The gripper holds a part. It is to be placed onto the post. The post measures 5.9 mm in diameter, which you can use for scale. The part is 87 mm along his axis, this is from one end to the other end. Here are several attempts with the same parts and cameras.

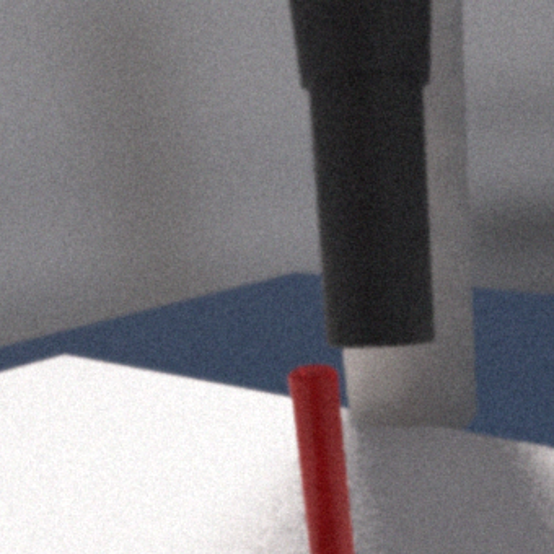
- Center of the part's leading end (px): (381, 344)
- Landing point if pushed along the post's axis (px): (387, 420)

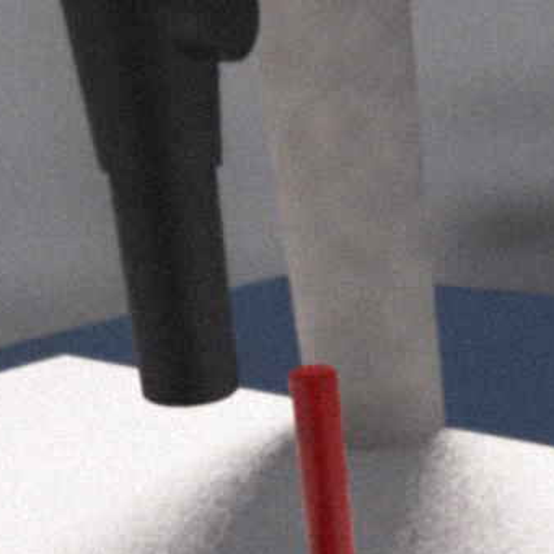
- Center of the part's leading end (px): (191, 391)
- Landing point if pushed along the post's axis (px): (193, 401)

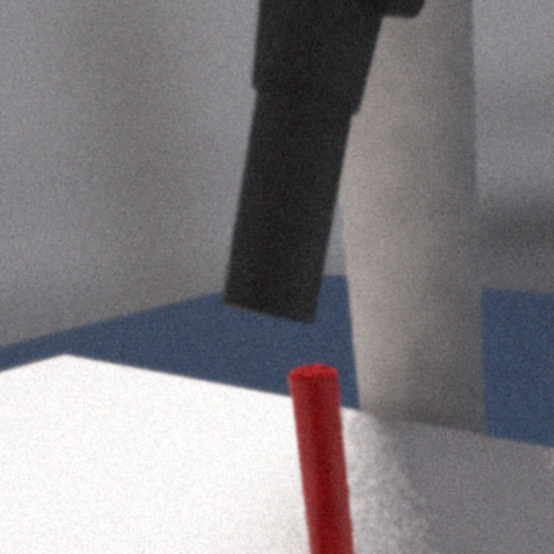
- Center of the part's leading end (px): (267, 314)
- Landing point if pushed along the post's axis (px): (275, 381)

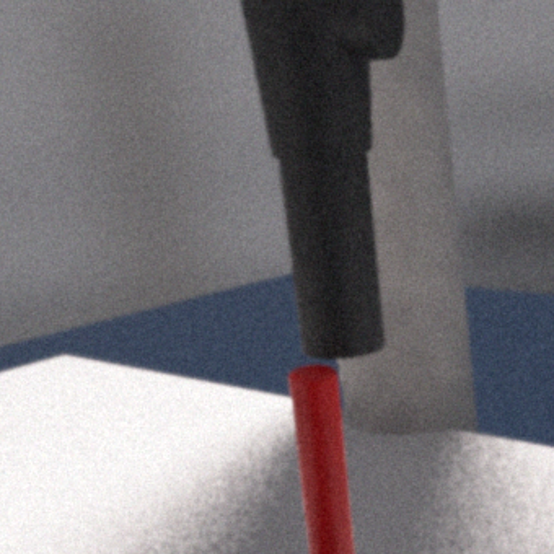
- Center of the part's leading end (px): (344, 349)
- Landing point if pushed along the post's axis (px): (344, 351)

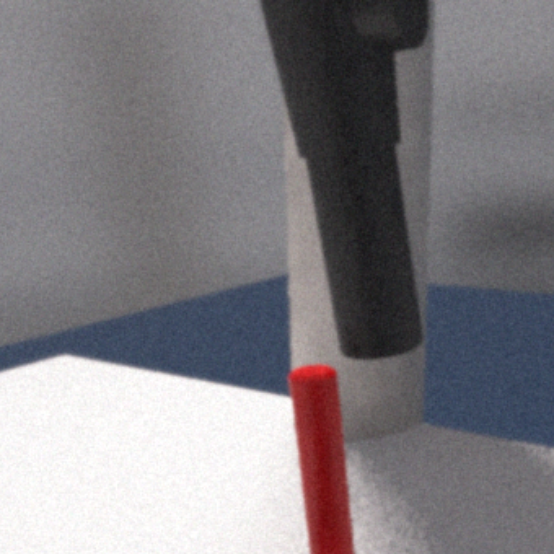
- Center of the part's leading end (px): (382, 347)
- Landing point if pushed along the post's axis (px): (382, 353)

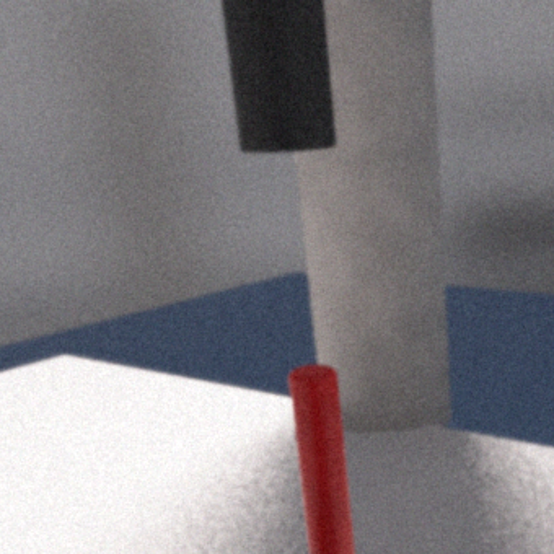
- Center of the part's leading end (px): (288, 149)
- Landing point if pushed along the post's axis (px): (312, 369)

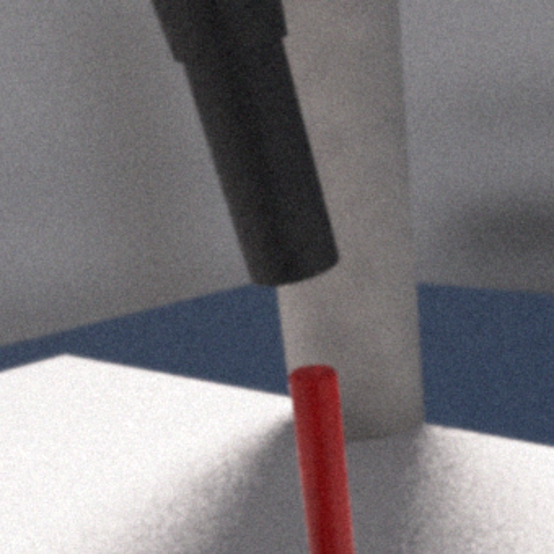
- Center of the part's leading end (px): (295, 270)
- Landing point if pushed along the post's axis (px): (307, 372)

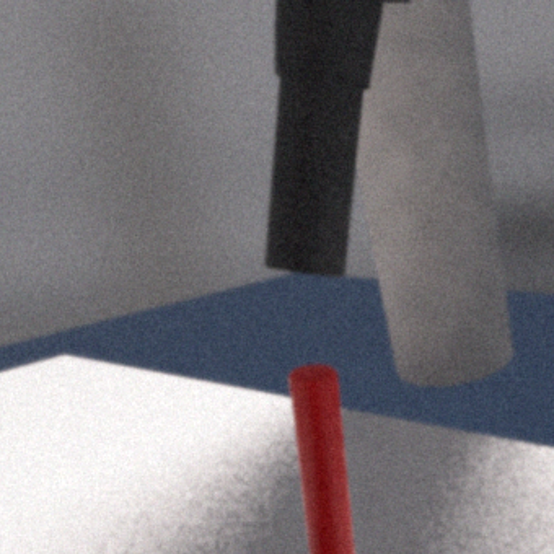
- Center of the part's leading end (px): (304, 272)
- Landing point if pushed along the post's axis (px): (311, 339)
